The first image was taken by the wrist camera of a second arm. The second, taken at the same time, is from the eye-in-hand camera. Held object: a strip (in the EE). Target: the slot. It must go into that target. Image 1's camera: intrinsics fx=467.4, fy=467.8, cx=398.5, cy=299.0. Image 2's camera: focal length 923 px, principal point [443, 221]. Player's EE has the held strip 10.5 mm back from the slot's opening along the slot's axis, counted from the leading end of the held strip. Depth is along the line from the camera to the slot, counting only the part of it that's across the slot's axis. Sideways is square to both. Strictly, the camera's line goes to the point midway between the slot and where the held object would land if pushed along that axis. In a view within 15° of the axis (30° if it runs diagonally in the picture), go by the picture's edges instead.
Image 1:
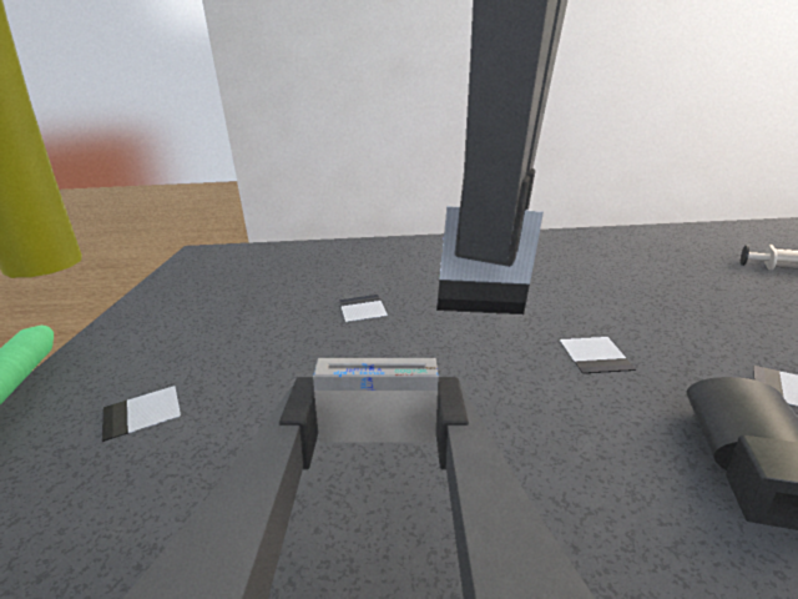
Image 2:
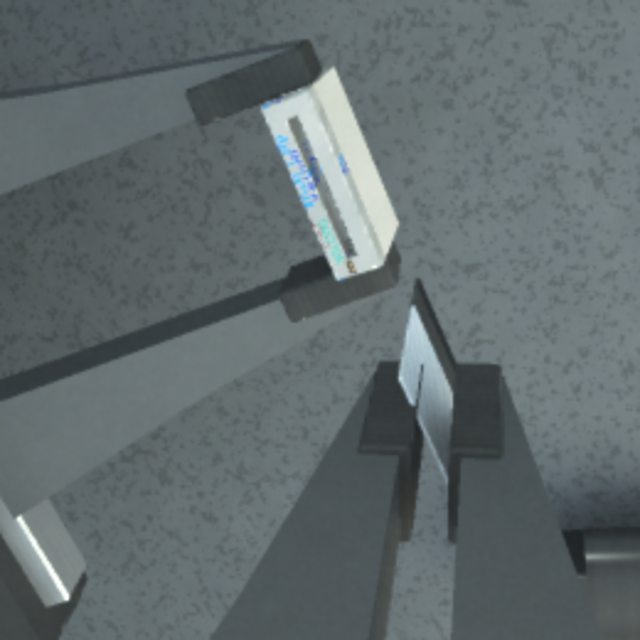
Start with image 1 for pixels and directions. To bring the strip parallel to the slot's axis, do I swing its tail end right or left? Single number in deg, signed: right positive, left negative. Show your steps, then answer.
Leading end at [480, 312]
10 mm back along its center line: [484, 281]
If it were straight, that would be at [482, 281]
The difference has a component of 1.9 px right
At about 3.53 px/mm, that's 1.9 / 3.53 = 0.5 mm
Its tail end leans asin(0.5 / 10) = 3° that way, so its leading end points left
=> -3
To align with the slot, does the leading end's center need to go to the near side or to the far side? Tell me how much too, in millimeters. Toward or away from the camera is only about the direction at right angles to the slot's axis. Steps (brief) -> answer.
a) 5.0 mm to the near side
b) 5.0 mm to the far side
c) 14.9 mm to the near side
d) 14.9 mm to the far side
Image 1: leading end at [480, 312], slot at [376, 366]
Image 2: leading end at [445, 342], slot at [322, 189]
Let g be the gap along the axis, d the offset away from image 1's camera, and s the offset to the right in image 1
s ≈ 29.4 mm
In image 1 it looks 14.8 mm out along the axis: 0.83 g + 0.56 d - 0.08 s = 14.8
In image 2 it looks 10.0 mm out along the axis: 0.36 g - 0.73 d + 0.58 s = 10.0
Solving: g = 10.6 mm, d = 14.9 mm
=> c
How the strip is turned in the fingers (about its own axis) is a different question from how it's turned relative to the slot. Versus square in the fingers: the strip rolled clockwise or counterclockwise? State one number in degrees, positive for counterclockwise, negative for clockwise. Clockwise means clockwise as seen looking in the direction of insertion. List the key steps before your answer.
Across its leading end, its midline runs from [437, 310] to [522, 314]
Square in the fingers, that would run from [439, 303] to [523, 321]
So it's rolled about 22° counterclockwise
=> 22
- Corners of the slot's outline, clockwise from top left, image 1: [328, 363], [424, 363], [424, 368], [327, 368]
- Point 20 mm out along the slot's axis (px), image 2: [296, 226]
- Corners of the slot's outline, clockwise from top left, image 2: [286, 120], [297, 116], [357, 255], [346, 259]
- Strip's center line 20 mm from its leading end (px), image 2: [438, 407]
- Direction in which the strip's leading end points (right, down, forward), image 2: [0.05, -0.37, 0.93]
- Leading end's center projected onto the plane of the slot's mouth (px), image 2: [449, 317]
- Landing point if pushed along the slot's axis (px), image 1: [477, 342]
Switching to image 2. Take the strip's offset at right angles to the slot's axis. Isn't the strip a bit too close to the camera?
No
